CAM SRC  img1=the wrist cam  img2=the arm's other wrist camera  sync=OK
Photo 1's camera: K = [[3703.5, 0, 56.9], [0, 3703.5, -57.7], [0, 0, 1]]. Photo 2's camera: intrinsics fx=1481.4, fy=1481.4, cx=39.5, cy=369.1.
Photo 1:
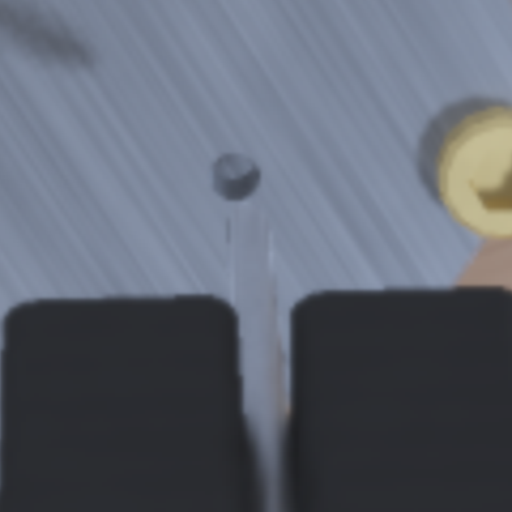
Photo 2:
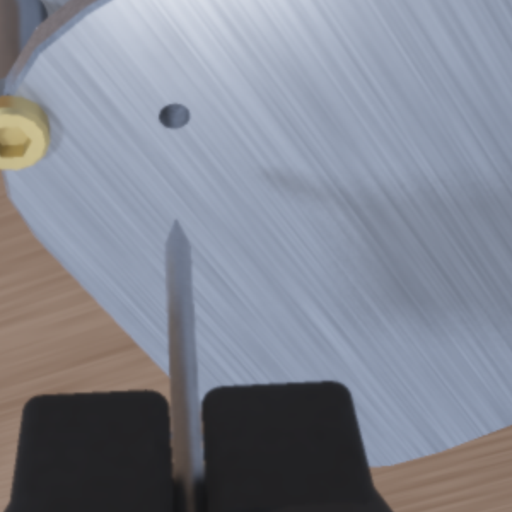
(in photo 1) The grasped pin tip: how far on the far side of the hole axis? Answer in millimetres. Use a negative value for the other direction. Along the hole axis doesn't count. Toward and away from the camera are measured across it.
-2
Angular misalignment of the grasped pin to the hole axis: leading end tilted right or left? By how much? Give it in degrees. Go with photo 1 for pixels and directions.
0 deg
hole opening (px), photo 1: (234,176)
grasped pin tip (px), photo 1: (245,203)
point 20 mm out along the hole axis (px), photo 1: (247,337)
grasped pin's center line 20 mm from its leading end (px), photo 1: (261,377)
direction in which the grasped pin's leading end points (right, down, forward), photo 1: [0.02, -0.28, 0.96]
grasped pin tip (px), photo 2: (176,220)
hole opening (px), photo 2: (174,116)
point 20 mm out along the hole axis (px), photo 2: (184,296)
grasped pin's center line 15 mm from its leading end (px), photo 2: (183,368)
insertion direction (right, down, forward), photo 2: [0.03, -0.73, 0.68]
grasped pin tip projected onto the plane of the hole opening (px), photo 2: (172,139)
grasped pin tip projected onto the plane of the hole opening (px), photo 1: (239,132)
